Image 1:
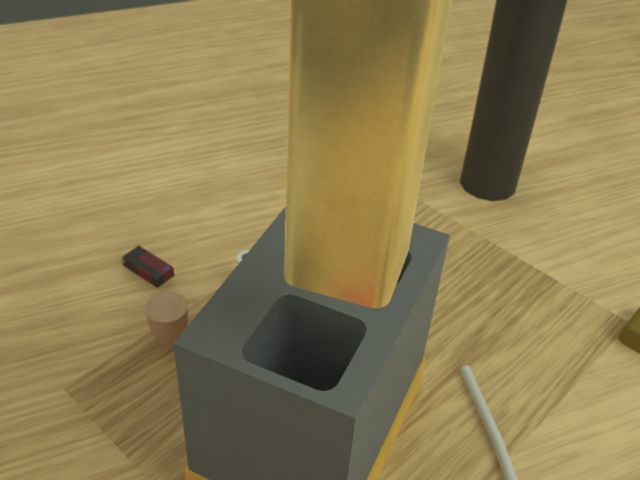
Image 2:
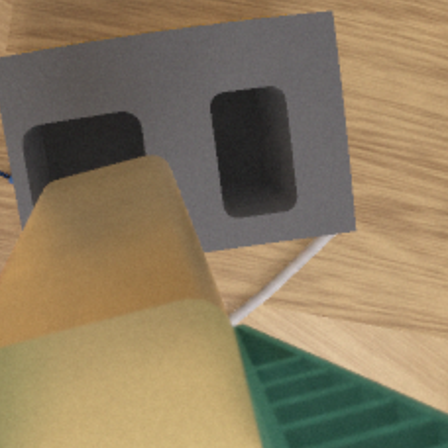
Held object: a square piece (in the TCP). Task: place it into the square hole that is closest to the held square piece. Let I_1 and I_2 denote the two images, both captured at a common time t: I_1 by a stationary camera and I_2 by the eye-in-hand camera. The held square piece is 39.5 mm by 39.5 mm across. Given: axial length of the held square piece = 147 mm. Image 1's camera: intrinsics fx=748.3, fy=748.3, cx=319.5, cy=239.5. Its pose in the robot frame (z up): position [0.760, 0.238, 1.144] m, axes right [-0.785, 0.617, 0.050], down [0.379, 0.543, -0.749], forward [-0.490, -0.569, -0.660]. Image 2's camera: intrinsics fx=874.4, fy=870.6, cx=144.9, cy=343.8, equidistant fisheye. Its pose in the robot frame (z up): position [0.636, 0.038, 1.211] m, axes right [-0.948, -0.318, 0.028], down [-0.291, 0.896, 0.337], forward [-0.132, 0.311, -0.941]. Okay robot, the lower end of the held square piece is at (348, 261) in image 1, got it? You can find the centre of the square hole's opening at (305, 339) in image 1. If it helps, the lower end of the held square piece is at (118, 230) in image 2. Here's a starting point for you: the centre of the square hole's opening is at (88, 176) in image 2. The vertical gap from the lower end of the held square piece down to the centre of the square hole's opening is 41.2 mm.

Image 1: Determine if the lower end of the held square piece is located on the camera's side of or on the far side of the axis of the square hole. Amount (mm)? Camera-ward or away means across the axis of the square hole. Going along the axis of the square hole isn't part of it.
far side, 3.9 mm
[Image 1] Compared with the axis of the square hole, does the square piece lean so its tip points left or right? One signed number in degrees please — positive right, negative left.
0
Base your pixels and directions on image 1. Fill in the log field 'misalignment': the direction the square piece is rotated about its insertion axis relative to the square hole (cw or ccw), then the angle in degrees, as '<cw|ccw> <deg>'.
ccw 6
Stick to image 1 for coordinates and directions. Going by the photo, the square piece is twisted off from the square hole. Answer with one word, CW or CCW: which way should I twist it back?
CW
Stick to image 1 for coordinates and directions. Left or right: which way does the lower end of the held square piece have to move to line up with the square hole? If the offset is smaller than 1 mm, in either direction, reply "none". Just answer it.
left
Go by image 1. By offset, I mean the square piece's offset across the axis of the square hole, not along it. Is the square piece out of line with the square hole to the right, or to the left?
right
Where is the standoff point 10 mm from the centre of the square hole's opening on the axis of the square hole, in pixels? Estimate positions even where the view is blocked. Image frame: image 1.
(306, 323)
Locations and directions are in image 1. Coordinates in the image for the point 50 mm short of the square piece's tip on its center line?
(359, 149)
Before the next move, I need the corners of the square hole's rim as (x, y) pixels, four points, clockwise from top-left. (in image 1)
(283, 290), (371, 323), (331, 396), (235, 357)
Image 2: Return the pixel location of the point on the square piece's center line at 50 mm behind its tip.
(118, 274)
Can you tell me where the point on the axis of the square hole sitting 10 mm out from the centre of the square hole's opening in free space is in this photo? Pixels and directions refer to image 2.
(87, 181)
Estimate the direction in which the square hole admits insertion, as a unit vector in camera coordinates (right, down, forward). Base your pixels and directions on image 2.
[-0.03, -0.34, 0.94]
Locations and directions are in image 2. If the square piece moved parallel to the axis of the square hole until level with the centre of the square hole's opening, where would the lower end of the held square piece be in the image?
(118, 205)
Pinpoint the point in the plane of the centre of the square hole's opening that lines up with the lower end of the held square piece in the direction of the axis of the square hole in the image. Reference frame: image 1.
(340, 335)
